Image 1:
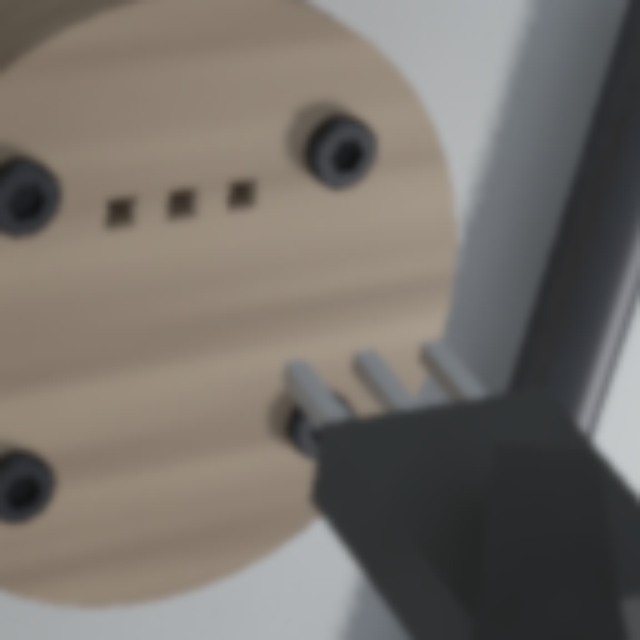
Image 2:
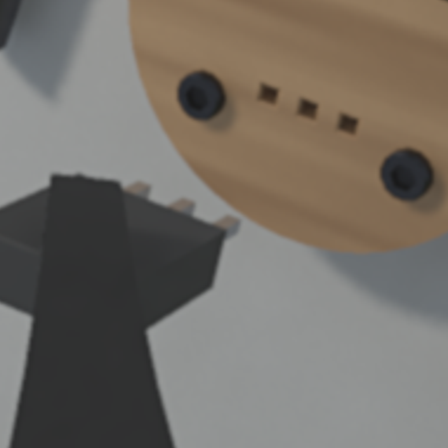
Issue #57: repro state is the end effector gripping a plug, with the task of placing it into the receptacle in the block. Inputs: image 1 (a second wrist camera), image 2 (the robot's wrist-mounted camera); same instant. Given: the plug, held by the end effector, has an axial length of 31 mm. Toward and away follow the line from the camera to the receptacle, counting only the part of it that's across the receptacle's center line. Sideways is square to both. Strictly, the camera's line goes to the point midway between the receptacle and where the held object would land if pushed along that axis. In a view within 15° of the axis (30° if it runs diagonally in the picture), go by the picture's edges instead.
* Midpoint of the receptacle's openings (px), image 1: (181, 203)
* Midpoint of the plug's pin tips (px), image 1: (362, 360)
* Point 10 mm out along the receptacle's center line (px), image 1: (246, 255)
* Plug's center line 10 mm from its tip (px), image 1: (430, 445)
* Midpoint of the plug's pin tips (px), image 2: (187, 206)
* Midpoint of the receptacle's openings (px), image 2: (307, 110)
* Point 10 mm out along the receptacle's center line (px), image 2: (265, 137)
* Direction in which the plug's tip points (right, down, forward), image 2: [0.48, -0.24, 0.85]
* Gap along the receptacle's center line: 2.91 cm
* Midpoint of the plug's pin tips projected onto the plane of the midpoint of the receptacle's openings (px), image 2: (320, 120)
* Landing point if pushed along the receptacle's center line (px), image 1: (161, 199)
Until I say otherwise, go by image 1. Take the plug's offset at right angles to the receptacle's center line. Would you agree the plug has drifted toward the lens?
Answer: Yes
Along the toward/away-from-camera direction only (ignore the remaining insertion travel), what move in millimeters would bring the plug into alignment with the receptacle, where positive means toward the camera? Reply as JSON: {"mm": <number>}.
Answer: {"mm": -1.7}
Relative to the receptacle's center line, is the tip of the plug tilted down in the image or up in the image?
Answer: Up
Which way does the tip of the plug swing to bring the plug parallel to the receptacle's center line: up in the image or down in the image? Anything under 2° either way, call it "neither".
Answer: Down
